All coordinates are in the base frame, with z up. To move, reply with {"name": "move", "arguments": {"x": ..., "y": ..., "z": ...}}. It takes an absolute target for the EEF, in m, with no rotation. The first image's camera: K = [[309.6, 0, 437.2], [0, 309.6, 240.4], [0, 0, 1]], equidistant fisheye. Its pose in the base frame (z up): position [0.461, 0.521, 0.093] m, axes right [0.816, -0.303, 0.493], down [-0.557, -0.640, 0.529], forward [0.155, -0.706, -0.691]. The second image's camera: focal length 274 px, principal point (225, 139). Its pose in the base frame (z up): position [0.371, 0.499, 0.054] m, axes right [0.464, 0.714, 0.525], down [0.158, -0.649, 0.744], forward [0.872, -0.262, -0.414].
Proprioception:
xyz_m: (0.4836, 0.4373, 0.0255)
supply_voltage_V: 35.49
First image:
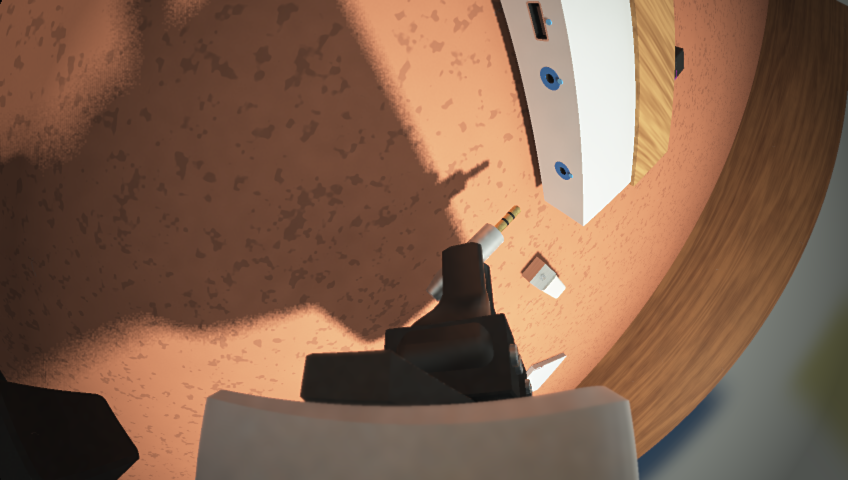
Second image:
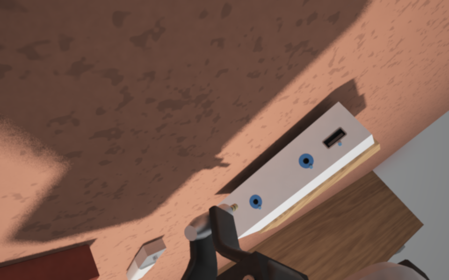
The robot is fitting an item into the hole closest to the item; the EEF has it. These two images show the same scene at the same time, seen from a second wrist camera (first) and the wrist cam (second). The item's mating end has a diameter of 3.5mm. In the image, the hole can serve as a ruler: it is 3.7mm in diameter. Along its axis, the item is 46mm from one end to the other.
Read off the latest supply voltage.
35.49 V

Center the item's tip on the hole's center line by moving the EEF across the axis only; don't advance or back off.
{"name": "move", "arguments": {"x": 0.4836, "y": 0.4383, "z": 0.0252}}

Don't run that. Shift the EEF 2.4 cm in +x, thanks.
{"name": "move", "arguments": {"x": 0.5076, "y": 0.4373, "z": 0.0255}}
